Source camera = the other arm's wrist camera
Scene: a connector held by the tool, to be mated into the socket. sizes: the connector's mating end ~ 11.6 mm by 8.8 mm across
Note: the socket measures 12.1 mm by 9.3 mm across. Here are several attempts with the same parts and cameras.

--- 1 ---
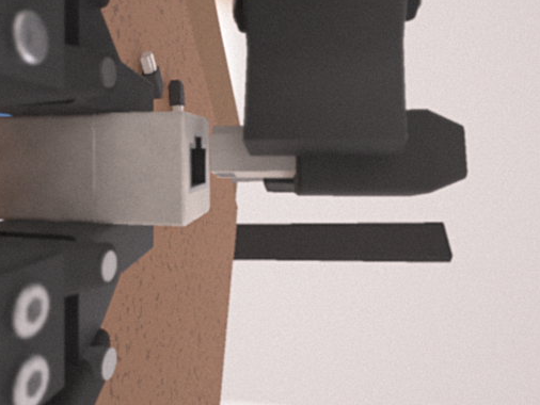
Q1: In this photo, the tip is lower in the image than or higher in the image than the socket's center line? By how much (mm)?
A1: 1.8 mm higher
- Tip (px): (213,157)
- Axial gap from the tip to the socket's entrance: 2.9 mm

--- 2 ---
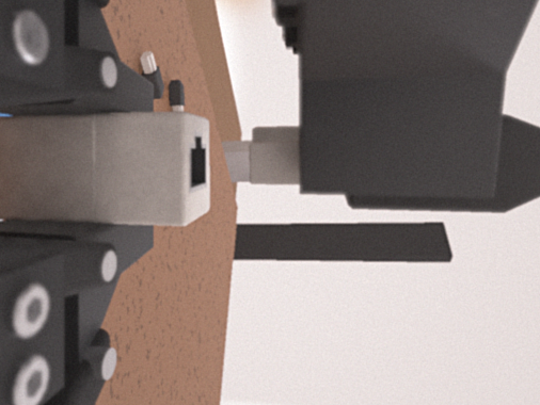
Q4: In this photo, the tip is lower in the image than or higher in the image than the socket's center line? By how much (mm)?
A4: 1.4 mm higher
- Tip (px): (253,159)
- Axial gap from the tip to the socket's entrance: 11.0 mm

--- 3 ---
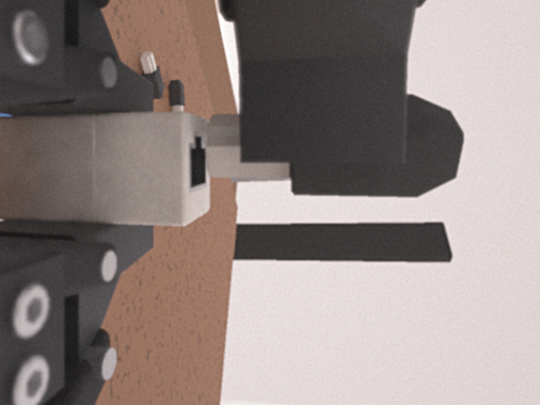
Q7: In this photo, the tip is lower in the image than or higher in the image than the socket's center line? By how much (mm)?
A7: 4.0 mm higher
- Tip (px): (211,145)
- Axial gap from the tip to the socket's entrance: 2.1 mm

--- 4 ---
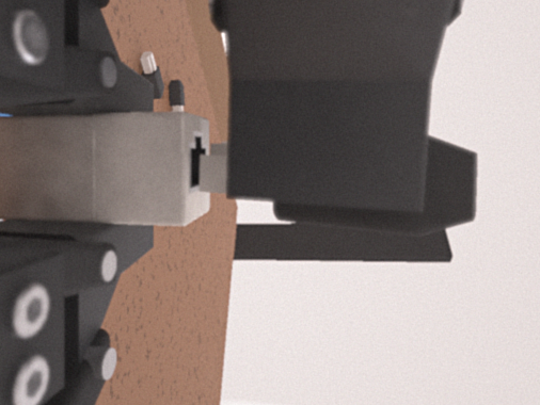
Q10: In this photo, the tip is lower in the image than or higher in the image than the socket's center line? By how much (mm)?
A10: 1.1 mm lower
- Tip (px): (216,172)
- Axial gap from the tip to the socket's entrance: 3.1 mm

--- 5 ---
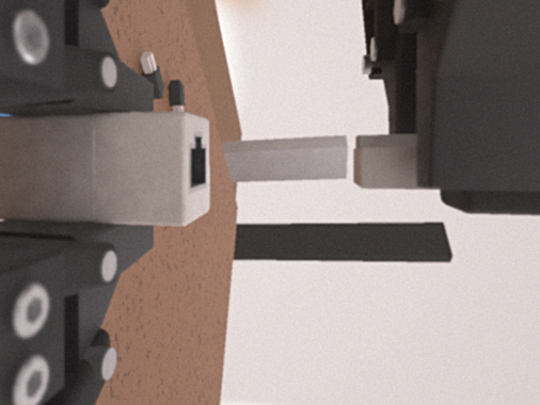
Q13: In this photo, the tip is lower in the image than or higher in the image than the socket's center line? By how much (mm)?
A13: 0.1 mm higher
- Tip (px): (356,166)
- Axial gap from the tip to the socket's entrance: 28.2 mm

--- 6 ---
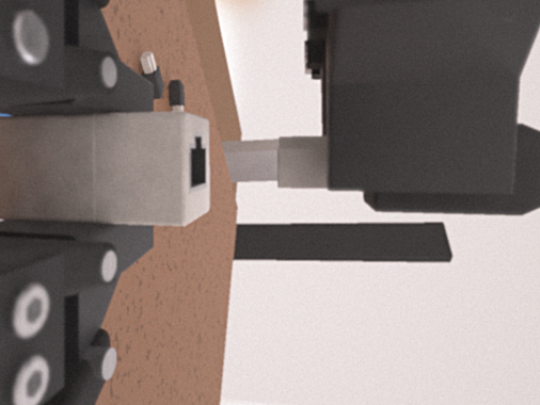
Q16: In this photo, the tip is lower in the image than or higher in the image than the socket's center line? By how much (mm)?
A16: 0.0 mm
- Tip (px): (279,167)
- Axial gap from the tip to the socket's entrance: 15.0 mm
